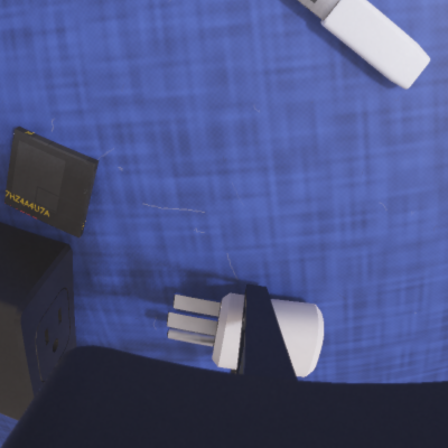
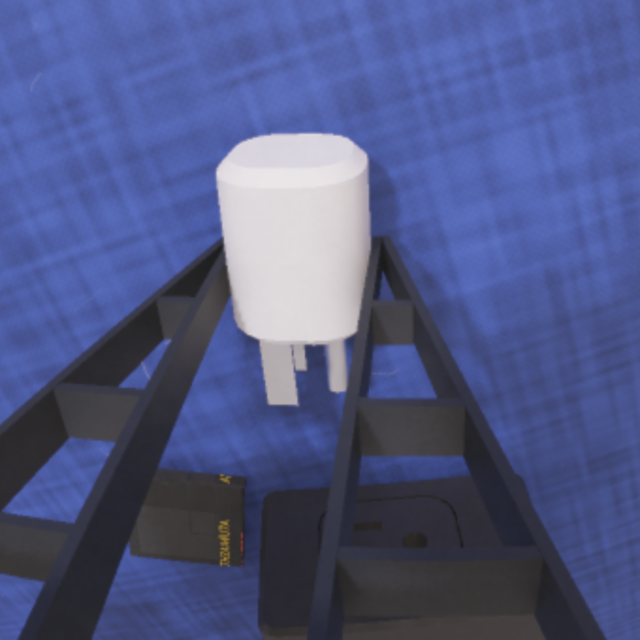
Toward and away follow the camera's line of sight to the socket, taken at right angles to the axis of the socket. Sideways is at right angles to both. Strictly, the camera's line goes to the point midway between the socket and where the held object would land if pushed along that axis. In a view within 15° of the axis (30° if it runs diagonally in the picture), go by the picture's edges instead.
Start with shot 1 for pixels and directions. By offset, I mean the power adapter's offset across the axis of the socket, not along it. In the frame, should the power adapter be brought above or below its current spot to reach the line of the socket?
Below
